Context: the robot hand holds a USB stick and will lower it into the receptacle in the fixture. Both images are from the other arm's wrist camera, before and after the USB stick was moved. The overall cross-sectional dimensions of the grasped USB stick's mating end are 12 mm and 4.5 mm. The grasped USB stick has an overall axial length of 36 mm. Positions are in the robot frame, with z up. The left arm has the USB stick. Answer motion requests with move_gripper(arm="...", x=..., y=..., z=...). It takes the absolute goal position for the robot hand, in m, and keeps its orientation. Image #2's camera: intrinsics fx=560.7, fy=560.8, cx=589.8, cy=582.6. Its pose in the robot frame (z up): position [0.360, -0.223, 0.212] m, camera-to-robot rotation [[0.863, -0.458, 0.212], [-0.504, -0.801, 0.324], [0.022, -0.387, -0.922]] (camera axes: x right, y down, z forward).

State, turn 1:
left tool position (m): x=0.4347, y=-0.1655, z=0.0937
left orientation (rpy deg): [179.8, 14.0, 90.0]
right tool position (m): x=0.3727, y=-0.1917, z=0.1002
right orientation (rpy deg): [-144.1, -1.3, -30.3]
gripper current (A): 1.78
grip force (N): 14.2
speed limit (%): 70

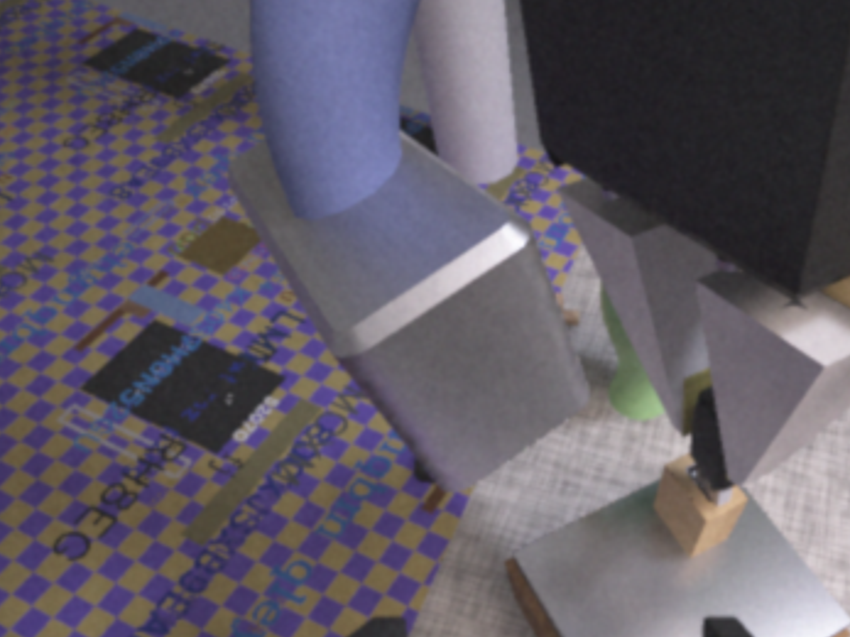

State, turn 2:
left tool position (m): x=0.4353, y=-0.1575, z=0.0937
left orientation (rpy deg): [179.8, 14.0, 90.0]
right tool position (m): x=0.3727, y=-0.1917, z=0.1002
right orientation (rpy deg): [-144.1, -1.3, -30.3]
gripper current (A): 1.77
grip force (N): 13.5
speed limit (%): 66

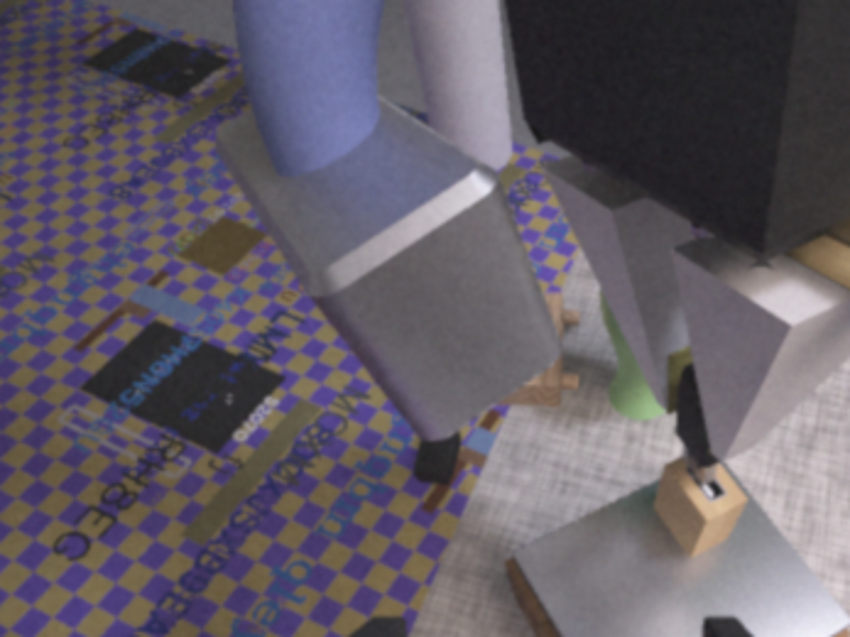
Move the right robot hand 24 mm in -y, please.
move_gripper(arm="right", x=0.3727, y=-0.2157, z=0.1002)
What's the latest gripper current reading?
1.77 A
